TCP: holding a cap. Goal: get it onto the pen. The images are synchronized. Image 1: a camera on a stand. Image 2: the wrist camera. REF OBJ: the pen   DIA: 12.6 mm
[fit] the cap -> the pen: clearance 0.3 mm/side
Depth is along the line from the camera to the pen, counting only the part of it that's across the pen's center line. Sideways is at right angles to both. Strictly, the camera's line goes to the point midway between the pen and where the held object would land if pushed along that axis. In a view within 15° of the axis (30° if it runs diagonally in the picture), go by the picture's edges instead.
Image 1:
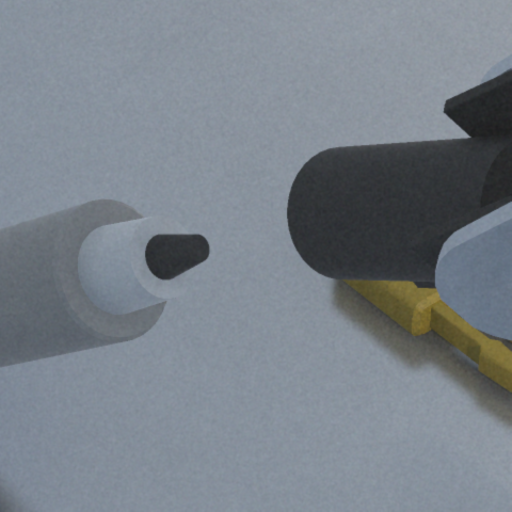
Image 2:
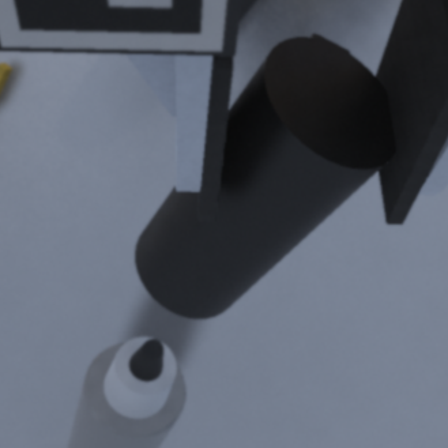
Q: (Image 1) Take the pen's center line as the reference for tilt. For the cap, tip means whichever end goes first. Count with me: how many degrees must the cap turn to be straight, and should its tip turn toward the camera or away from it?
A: 9 degrees, toward the camera.
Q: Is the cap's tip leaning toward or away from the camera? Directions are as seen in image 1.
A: It's leaning away from the camera.
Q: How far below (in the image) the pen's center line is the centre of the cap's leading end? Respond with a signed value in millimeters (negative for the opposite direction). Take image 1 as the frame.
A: 0.2
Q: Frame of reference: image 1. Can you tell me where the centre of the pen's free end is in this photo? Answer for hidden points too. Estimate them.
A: (198, 248)
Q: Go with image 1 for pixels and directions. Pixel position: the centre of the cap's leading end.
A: (340, 213)
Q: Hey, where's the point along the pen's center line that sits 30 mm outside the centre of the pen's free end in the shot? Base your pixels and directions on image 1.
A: (354, 208)
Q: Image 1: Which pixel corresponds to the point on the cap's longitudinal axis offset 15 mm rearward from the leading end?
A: (418, 211)
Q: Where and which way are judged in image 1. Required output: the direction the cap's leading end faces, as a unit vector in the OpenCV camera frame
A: [-0.45, 0.01, 0.89]
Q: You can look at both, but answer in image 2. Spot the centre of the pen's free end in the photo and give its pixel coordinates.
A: (153, 348)
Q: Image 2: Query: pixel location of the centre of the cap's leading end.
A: (187, 267)
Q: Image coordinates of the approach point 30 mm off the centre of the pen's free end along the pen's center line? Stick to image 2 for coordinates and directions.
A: (192, 259)
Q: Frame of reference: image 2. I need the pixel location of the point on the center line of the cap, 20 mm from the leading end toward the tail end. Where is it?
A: (258, 188)
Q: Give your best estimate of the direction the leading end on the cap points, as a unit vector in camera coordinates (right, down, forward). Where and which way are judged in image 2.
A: [-0.41, 0.39, 0.82]
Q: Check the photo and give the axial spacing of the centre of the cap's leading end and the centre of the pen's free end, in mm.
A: 27.3
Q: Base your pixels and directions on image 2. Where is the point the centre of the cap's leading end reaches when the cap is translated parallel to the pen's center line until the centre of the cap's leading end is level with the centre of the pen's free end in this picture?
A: (153, 347)
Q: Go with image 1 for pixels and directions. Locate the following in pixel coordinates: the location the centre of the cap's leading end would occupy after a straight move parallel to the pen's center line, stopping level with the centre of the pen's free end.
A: (200, 249)
